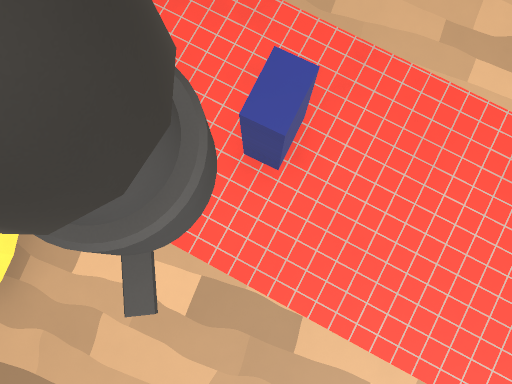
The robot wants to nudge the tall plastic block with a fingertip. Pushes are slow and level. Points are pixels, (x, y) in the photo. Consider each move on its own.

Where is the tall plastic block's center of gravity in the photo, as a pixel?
(276, 116)

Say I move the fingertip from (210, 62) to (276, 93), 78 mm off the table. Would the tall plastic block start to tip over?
Yes.

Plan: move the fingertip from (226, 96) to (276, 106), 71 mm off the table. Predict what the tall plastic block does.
It starts to tip over.
